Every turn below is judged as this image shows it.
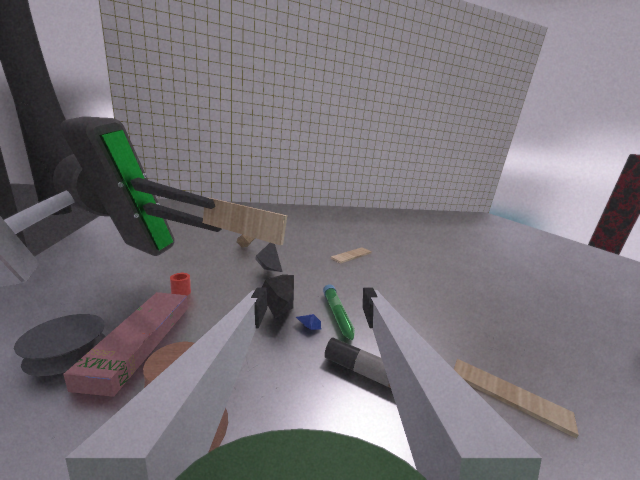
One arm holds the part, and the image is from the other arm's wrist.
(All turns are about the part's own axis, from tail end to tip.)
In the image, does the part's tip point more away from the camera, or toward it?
Toward
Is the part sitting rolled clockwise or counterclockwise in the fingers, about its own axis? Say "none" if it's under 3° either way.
Clockwise
